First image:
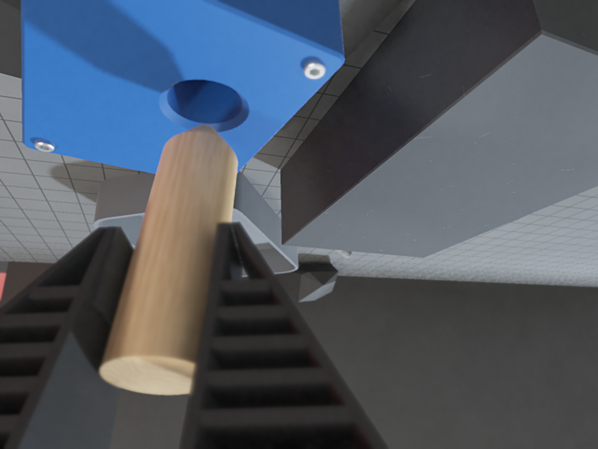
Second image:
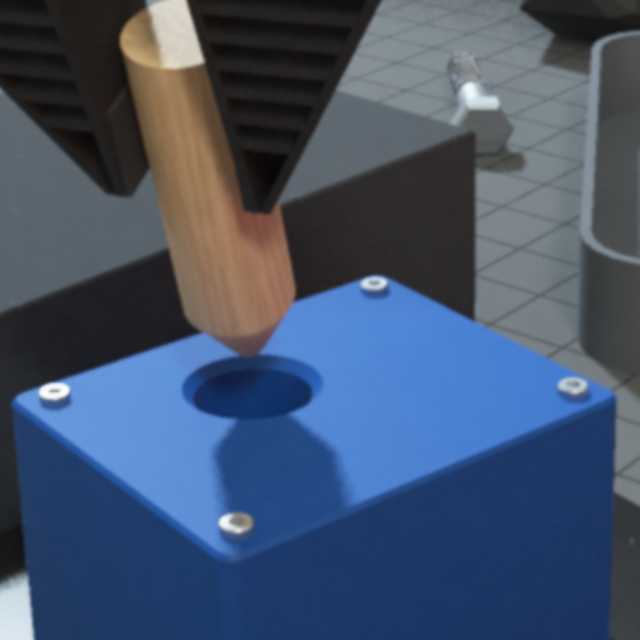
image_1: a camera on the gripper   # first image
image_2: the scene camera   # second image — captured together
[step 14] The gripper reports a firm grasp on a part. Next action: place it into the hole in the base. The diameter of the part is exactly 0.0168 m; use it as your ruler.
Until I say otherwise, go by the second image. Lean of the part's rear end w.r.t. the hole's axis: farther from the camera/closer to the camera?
closer
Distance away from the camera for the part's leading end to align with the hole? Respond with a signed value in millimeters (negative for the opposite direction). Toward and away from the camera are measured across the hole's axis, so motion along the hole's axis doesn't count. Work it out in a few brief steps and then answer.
The second image: tip at (249, 345), hole at (252, 385)
The first image: tip at (206, 132), hole at (205, 108)
Let g be the gap along the axis, d the offset away from the second image's camera, and s the offset to the right in the second image
s ≈ -0.2 mm
In the second image it looks 6.1 mm out along the axis: 0.89 g + 0.46 d = 6.1
In the first image it looks 0.5 mm across the axis (right is positive): 0.63 d - 0.78 s = 0.5
Solving: g = 6.6 mm, d = 0.5 mm
Final answer: -0.5
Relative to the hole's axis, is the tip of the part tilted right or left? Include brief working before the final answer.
Tip at (249, 345)
50 mm back along its center line: (193, 83)
If it were straight, that would be at (236, 31)
The difference has a component of 43.6 px left
At about 7.18 px/mm, that's 43.6 / 7.18 = 6.1 mm
Its rear end leans asin(6.1 / 50) = 7° that way, so its tip points right
Final answer: right
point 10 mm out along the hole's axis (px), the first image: (203, 144)
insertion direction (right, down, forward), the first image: [-0.04, -0.94, 0.35]
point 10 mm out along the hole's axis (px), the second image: (250, 326)
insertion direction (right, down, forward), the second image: [0.01, 0.94, 0.34]
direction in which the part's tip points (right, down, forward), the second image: [0.11, 0.78, 0.61]
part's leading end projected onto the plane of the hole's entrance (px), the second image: (251, 384)
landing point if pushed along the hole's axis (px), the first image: (207, 109)
